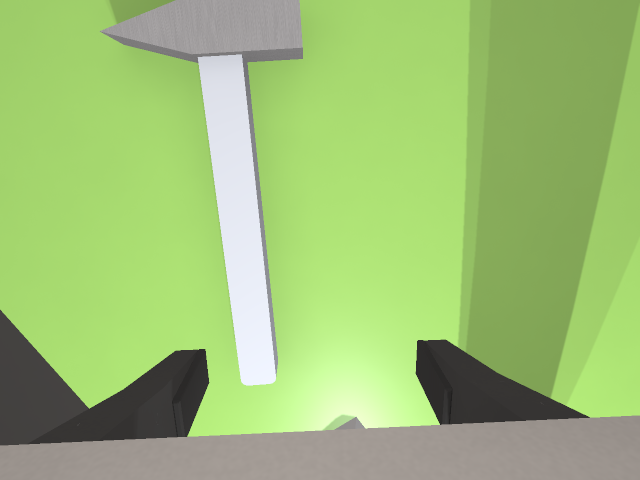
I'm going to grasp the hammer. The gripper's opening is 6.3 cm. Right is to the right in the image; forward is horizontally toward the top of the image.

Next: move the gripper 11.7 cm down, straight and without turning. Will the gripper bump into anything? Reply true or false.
false

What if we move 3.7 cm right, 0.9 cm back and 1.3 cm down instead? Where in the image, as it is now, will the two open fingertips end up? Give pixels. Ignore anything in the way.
(328, 365) and (508, 357)

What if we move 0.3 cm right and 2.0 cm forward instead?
(211, 302) and (429, 294)
